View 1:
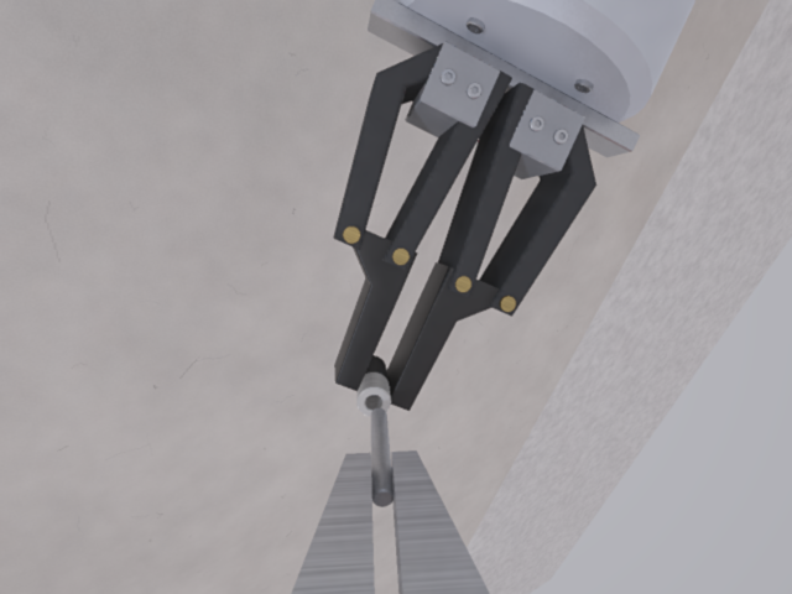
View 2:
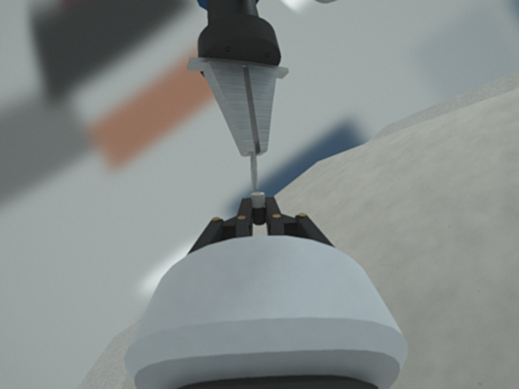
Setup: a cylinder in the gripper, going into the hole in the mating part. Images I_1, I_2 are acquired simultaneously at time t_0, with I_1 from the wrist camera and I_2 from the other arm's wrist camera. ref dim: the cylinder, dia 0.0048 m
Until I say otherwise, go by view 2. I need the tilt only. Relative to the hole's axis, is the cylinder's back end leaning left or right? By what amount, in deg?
right, 1 degree

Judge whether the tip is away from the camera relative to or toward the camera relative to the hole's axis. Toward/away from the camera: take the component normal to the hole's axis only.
away

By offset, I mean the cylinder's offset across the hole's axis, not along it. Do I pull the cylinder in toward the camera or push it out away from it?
Pull it in toward the camera, 1.3 mm.

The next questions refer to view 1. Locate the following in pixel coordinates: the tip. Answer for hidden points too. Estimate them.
(378, 414)

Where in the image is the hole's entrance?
(373, 403)

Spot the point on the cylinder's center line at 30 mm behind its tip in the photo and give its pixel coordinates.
(382, 484)

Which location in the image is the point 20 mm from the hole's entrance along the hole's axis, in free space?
(376, 443)

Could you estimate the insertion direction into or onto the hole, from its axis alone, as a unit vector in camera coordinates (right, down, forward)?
[-0.08, -0.30, 0.95]

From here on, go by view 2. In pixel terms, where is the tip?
(254, 189)

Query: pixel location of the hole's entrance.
(257, 193)

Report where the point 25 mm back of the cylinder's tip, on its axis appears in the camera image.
(253, 155)

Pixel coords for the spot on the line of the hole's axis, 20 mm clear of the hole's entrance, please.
(256, 166)

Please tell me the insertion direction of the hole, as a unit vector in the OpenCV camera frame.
[0.06, 0.98, 0.17]

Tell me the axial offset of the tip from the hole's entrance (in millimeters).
3.1 mm

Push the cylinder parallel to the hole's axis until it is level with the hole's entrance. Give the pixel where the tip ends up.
(255, 193)

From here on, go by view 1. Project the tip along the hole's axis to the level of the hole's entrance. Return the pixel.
(378, 409)
